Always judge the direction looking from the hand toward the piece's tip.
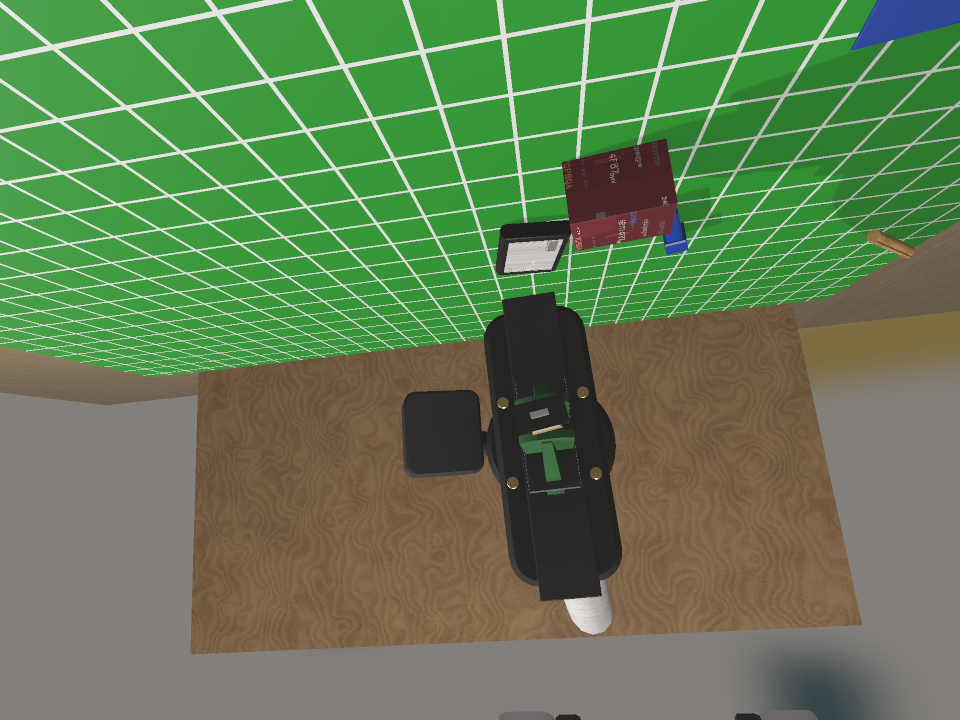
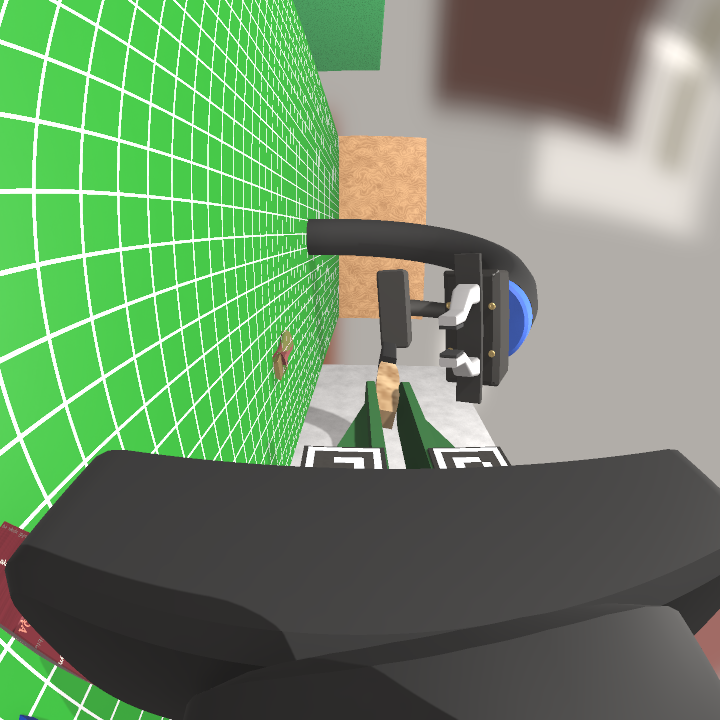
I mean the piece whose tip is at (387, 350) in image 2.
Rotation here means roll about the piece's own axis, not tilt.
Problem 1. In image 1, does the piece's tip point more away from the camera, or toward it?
Toward
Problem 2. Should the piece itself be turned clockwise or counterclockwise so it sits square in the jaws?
Counterclockwise
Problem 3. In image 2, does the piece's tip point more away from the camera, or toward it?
Away
